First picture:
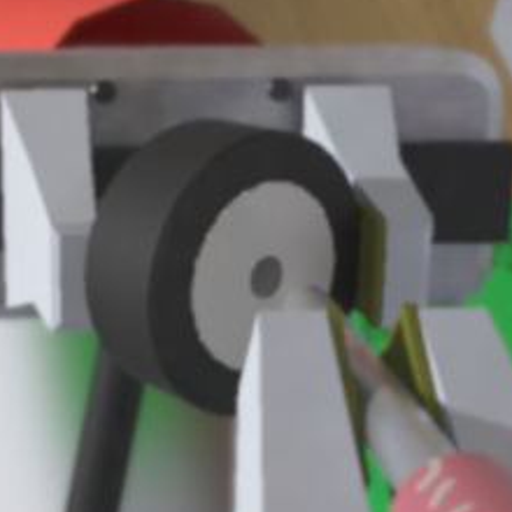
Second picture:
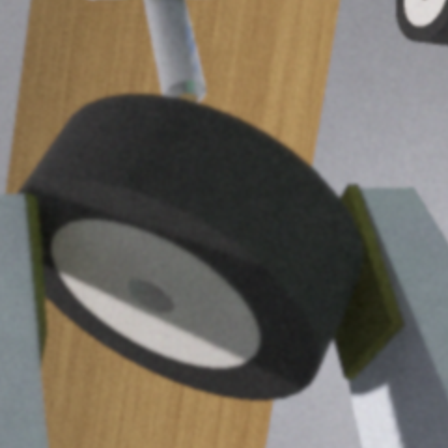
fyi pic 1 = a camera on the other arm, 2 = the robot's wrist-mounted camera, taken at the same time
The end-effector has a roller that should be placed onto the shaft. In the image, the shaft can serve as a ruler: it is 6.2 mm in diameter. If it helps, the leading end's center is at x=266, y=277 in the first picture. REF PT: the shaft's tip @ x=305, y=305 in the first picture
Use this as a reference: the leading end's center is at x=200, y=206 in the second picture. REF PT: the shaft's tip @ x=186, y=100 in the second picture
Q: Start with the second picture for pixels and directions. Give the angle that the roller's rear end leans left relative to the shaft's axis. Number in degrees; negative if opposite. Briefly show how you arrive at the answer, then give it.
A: Leading end at x=200, y=206
10 mm back along its center line: x=168, y=263
If it were straight, that would be at x=214, y=274
The difference has a component of 43.2 px left
At about 8.1 px/mm, that's 43.2 / 8.1 = 5.3 mm
Its rear end leans asin(5.3 / 10) = 32° that way, so its leading end points right
Answer: 32
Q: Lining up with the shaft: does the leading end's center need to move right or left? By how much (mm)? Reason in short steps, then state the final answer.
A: Leading end at x=200, y=206, shaft at x=186, y=100
Gap along the axis ≈ 18.7 mm
Pushed straight on, it lands at x=177, y=95
Its miss has a component of 7.0 px left
Scale that way ≈ 7.12 px/mm
Offset = 7.0 / 7.12 = 1.0 mm
Answer: 1.0 mm right
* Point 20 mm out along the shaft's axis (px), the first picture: x=275, y=265
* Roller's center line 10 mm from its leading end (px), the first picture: x=219, y=262
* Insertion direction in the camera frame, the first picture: [0.01, 0.23, -0.97]
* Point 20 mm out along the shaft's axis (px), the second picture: x=211, y=219
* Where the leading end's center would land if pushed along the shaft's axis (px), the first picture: x=292, y=316
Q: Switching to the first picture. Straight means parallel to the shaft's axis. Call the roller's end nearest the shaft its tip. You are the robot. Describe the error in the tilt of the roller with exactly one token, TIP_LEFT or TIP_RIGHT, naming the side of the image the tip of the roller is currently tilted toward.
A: TIP_RIGHT
